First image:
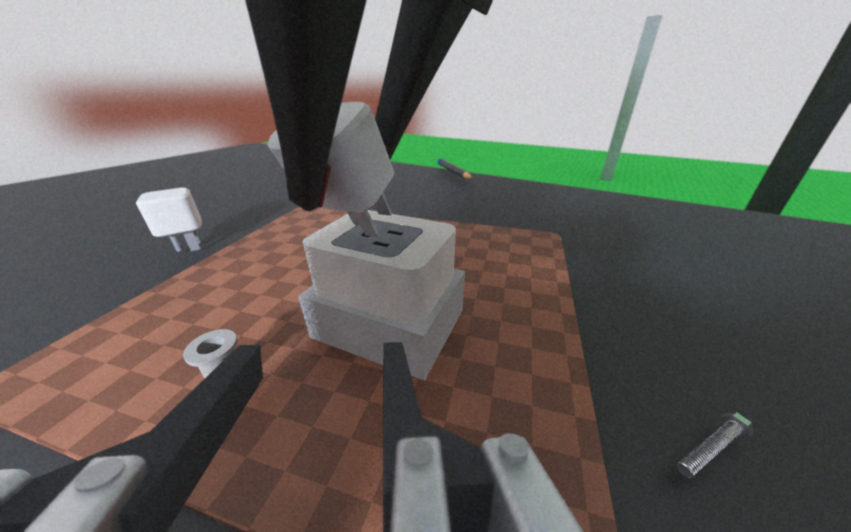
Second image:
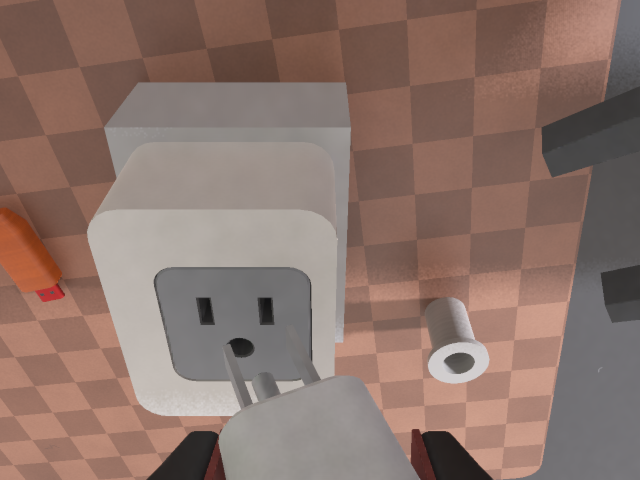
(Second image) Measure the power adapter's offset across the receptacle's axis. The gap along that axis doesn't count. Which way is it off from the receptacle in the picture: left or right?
Right

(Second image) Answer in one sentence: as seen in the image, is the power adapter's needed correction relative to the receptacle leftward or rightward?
Its needed correction is leftward.

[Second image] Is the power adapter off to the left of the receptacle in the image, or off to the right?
It's off to the right.

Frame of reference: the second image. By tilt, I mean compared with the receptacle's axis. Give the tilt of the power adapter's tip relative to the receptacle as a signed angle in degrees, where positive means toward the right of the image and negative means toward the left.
-24°

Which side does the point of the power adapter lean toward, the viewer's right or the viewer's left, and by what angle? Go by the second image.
The viewer's left, 24°

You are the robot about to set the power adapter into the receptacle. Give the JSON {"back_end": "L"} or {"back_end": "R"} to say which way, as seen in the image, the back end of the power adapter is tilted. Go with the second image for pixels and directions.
{"back_end": "R"}
